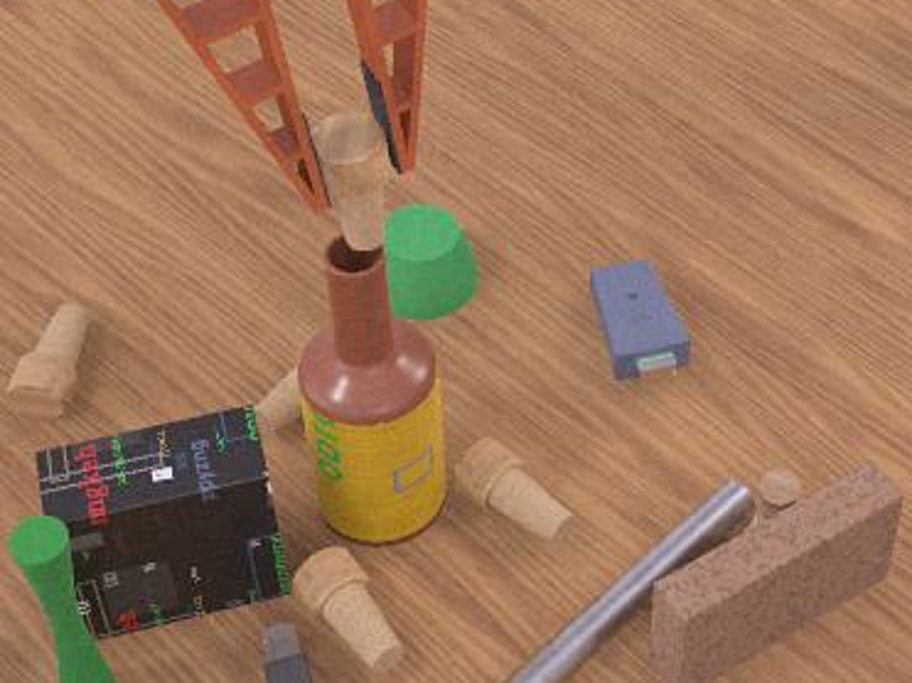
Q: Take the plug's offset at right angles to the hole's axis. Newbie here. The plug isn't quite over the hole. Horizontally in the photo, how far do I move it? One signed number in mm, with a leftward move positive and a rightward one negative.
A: +4.5 mm
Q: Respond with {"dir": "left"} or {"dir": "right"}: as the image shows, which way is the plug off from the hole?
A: {"dir": "right"}
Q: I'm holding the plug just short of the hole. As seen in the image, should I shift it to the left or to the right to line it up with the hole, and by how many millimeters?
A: To the left, 4.5 mm
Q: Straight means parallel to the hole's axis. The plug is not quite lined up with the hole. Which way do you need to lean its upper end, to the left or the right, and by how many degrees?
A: To the right, 3°
